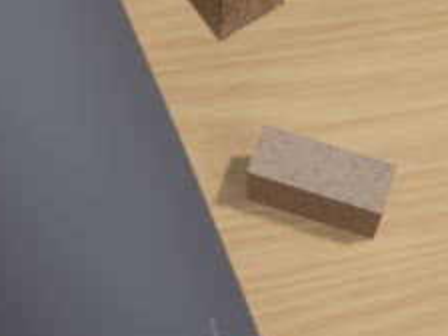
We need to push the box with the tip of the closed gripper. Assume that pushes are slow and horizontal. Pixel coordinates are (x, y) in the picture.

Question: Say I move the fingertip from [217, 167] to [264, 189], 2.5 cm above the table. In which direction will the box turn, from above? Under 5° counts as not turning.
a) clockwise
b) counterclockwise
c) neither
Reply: b
